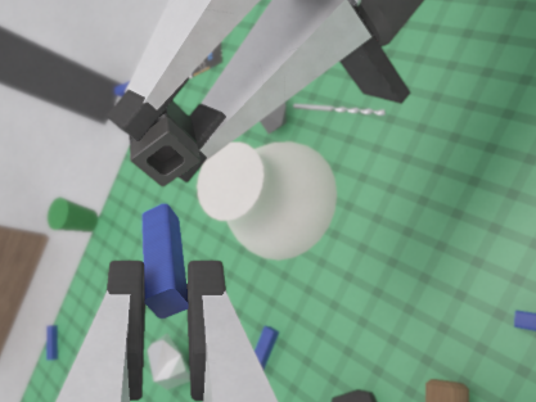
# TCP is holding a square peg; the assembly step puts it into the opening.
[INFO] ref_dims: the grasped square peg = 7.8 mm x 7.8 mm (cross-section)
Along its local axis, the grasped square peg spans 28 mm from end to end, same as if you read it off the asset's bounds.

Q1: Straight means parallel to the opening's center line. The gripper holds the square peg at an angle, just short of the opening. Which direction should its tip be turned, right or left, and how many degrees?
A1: Left, 2 degrees
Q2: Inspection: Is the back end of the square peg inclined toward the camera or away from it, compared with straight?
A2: The back end is inclined 4° toward the camera.
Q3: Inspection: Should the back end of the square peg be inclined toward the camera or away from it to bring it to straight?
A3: The back end should be inclined 4° away from the camera.
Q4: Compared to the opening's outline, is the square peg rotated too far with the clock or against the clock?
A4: with
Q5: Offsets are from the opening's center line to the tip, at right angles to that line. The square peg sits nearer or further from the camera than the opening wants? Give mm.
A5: Nearer, 4.8 mm.
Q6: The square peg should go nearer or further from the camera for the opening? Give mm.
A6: Further, 4.8 mm.
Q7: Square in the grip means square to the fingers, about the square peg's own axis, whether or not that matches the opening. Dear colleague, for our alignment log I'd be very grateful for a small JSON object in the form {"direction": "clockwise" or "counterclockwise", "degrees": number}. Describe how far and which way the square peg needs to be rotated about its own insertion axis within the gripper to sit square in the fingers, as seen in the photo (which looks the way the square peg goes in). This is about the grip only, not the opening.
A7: {"direction": "clockwise", "degrees": 29}
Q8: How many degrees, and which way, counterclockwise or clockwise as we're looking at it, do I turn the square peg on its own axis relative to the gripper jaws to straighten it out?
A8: 29 degrees clockwise
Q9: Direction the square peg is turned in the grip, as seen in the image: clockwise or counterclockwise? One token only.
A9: counterclockwise
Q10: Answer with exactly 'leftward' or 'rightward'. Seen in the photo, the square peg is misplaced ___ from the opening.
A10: leftward
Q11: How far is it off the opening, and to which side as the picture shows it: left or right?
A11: 3.3 mm to the left
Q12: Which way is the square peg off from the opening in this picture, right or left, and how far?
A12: Left, 3.3 mm
